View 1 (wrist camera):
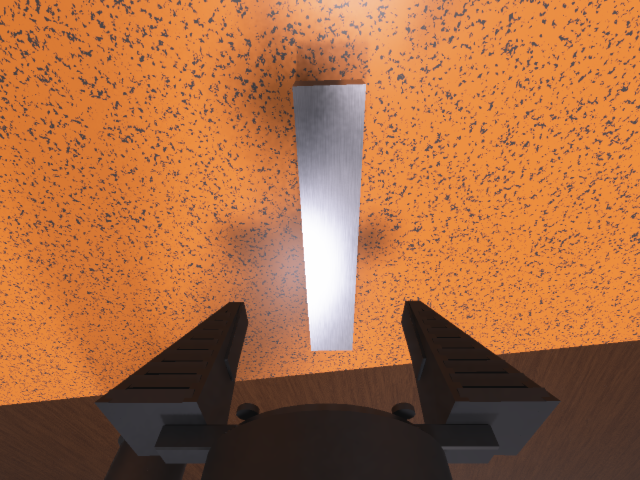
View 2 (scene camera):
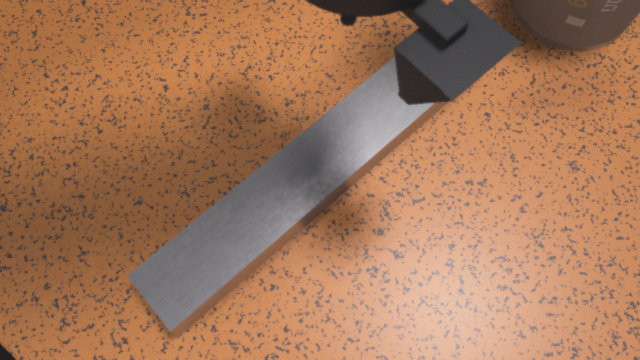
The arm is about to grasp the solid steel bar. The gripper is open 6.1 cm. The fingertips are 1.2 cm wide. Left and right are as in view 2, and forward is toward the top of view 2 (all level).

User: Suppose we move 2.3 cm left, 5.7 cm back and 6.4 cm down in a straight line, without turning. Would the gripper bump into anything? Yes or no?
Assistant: No
